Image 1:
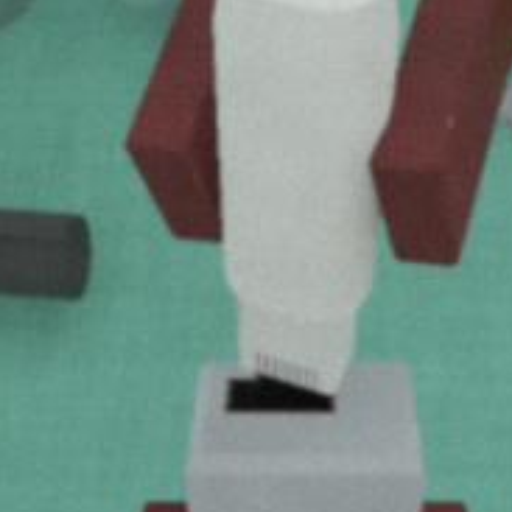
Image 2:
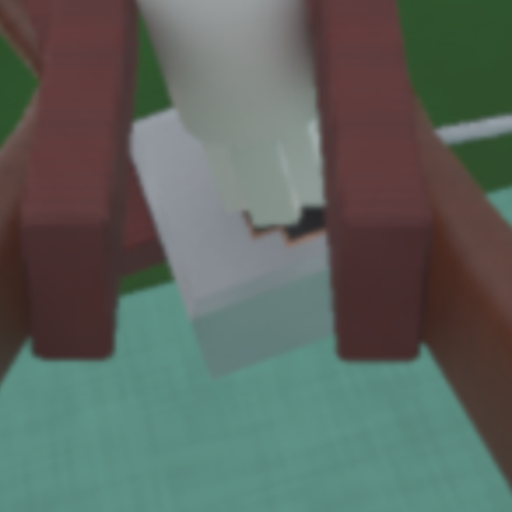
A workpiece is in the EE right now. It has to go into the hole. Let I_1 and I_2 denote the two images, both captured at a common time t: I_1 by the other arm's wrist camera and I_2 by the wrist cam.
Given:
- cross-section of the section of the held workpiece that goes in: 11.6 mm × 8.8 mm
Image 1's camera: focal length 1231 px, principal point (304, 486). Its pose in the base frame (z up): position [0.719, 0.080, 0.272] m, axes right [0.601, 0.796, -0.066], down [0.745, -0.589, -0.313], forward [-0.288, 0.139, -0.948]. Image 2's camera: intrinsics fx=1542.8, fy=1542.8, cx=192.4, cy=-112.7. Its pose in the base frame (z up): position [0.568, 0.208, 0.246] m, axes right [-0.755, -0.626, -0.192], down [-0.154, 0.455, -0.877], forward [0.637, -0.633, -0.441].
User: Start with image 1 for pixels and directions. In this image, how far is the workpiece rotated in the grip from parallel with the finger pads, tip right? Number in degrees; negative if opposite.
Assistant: -12

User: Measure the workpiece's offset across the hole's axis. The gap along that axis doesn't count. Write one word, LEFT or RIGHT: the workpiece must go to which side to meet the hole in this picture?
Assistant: LEFT

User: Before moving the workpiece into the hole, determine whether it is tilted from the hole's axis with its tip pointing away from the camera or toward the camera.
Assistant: Away

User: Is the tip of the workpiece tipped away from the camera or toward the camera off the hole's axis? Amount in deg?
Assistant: Away, 22 deg

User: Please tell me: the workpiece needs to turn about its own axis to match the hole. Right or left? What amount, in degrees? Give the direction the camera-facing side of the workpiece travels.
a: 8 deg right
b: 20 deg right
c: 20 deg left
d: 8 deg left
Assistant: b

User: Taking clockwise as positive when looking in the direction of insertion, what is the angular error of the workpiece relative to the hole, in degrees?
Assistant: 20°

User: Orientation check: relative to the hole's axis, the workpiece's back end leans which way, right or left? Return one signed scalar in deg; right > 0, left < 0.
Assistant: 1
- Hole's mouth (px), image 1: (280, 395)
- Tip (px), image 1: (296, 361)
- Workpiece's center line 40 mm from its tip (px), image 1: (304, 88)
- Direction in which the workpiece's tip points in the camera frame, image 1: [-0.02, 0.53, 0.85]
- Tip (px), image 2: (277, 184)
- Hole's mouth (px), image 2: (293, 187)
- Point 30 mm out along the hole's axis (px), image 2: (289, 100)
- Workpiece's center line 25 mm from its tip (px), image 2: (233, 36)
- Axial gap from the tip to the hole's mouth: 0.004 m
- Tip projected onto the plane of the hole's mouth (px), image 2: (278, 195)
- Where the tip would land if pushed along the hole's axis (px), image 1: (296, 393)

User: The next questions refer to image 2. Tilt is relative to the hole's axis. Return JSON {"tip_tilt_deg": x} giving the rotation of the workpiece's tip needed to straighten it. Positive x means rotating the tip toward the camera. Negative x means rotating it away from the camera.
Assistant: {"tip_tilt_deg": -21}

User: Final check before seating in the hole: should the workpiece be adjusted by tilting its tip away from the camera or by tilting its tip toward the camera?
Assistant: It should be adjusted by tilting its tip 21° away from the camera.
